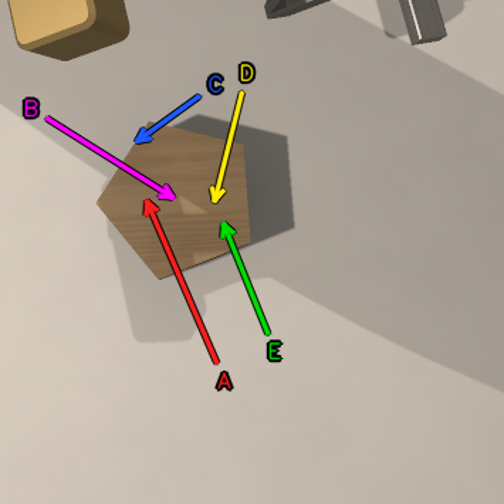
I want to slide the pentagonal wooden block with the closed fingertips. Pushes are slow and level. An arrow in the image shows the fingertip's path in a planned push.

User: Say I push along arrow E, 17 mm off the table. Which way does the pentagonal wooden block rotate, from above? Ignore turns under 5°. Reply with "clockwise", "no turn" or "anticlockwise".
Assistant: anticlockwise
